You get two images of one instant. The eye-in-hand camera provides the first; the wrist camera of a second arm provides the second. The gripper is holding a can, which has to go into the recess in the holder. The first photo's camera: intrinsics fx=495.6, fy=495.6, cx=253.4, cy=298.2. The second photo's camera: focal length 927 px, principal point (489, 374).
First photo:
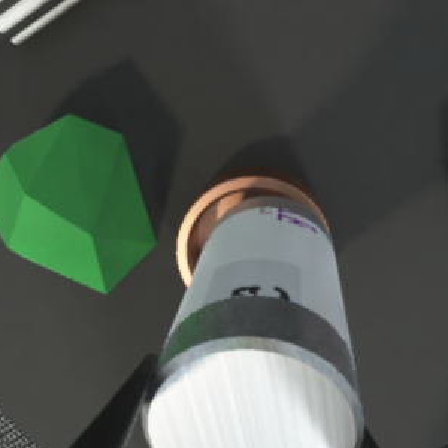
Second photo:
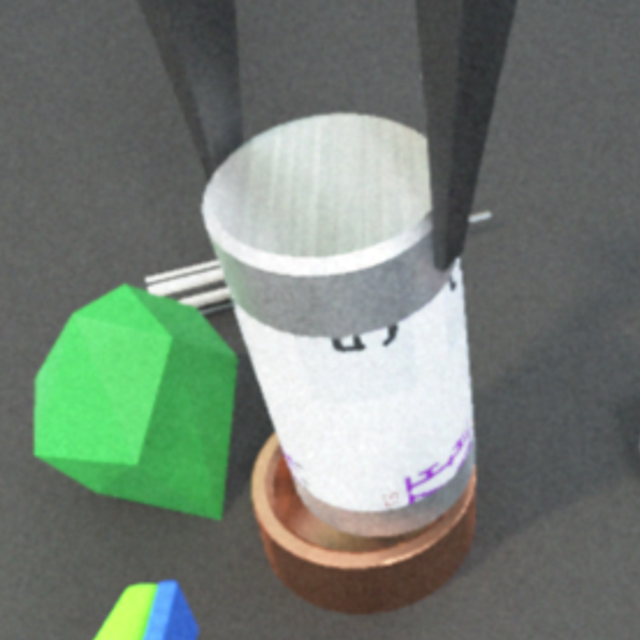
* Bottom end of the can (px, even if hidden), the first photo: (269, 256)
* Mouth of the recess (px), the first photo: (254, 255)
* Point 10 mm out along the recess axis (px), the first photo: (253, 264)
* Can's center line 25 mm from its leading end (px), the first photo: (266, 284)
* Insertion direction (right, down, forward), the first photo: [0.03, -0.41, 0.91]
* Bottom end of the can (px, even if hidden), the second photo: (385, 462)
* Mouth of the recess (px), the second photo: (364, 472)
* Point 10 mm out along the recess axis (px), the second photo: (361, 449)
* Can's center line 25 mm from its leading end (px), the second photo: (374, 408)
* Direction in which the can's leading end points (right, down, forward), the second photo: [0.03, 0.65, 0.76]
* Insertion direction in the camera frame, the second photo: [-0.01, 0.71, 0.71]
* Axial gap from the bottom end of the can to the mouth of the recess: 4 mm
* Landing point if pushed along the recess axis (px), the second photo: (386, 470)
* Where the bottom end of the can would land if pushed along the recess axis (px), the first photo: (269, 253)

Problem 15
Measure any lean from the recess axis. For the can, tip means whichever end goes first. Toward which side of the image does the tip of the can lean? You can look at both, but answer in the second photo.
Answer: Right

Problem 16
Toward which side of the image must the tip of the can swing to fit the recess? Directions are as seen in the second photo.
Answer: Left

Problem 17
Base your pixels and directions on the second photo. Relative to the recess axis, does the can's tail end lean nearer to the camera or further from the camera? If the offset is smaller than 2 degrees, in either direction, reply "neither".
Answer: Nearer

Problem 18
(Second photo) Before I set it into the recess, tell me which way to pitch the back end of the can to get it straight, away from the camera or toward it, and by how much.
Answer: Away from the camera by 4°

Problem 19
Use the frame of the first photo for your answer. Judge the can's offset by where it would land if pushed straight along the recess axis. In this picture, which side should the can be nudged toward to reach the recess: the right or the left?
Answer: It should be nudged toward the left.

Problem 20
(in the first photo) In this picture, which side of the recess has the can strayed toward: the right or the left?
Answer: It has strayed toward the right.
